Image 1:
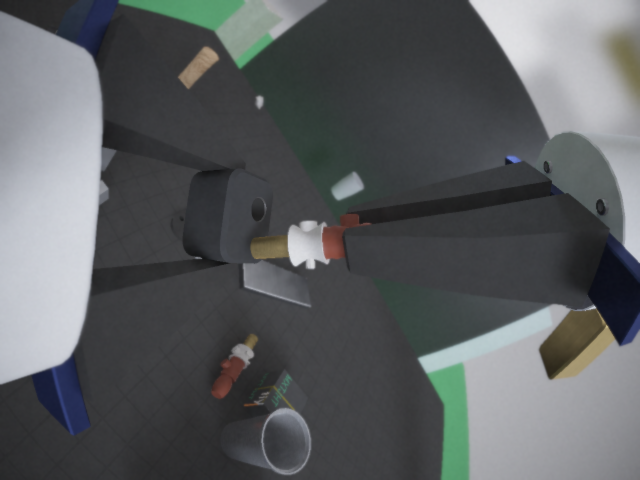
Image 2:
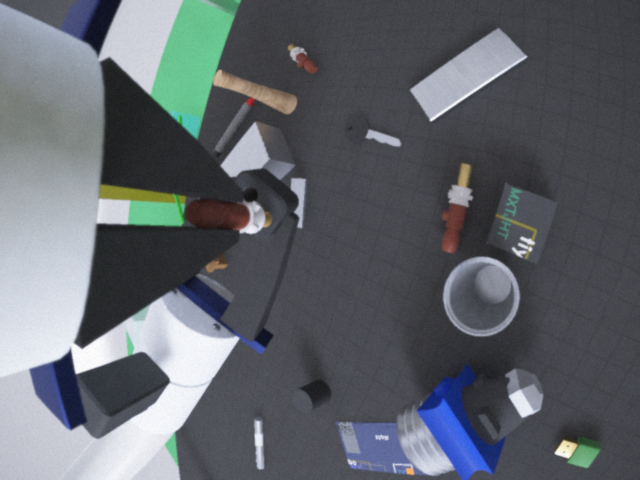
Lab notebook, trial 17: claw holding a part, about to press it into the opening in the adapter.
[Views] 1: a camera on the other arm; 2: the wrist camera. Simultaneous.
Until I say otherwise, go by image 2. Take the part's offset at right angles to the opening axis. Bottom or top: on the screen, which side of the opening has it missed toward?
bottom
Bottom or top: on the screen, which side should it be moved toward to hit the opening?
top
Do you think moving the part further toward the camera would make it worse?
Yes
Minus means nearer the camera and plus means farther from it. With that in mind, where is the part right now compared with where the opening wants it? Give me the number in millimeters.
-4.4 mm
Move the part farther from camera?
Yes
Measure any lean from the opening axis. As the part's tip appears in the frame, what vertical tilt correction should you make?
Tip tilted up
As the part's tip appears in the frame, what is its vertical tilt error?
Tip tilted down
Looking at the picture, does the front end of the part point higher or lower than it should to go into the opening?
lower
